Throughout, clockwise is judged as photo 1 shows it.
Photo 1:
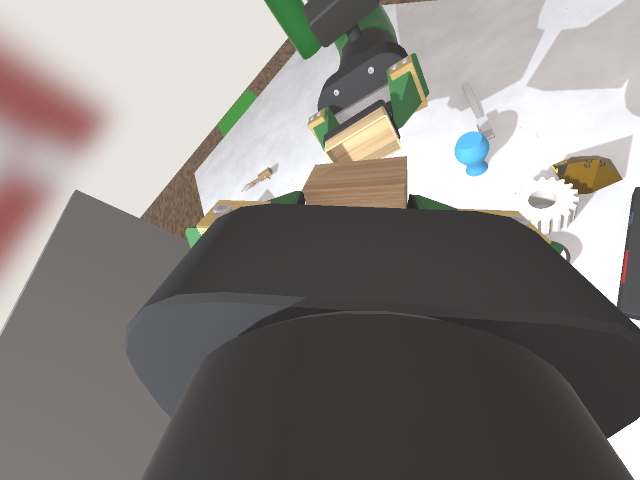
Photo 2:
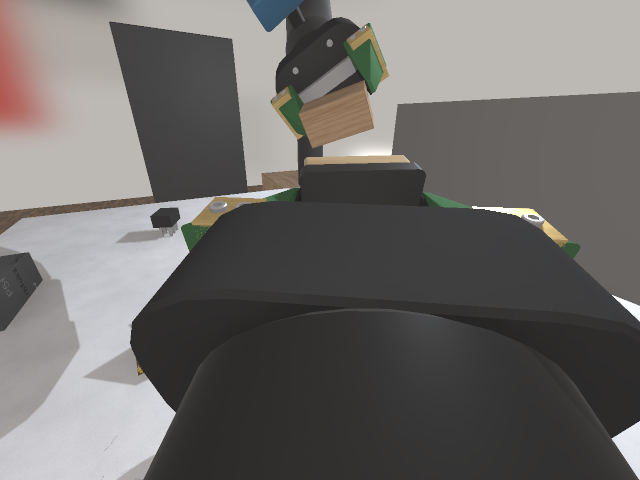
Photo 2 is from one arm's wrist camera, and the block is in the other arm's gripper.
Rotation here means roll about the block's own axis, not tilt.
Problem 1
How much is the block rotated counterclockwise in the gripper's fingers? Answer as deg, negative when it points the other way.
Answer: +12
